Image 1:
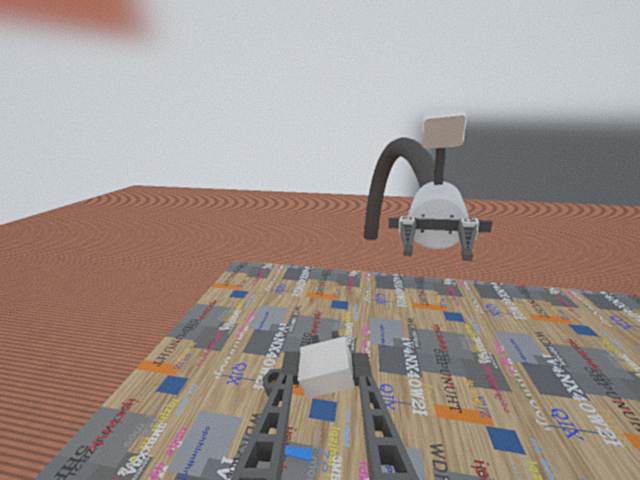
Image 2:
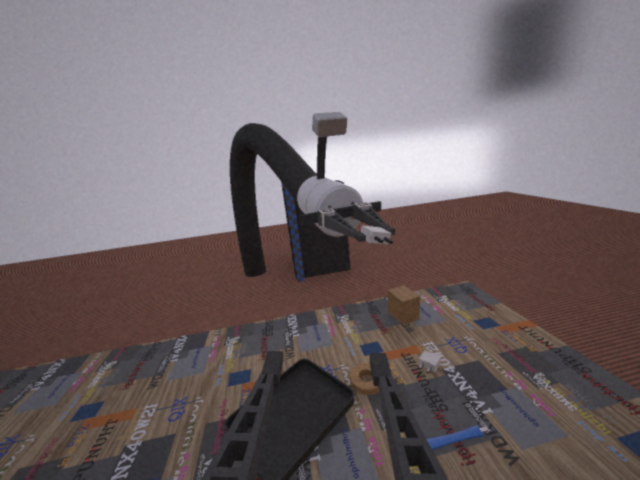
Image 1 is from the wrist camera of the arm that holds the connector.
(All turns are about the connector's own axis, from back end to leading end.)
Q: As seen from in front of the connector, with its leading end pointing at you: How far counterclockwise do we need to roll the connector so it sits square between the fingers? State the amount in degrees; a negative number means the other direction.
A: +17

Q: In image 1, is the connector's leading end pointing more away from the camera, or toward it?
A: Away
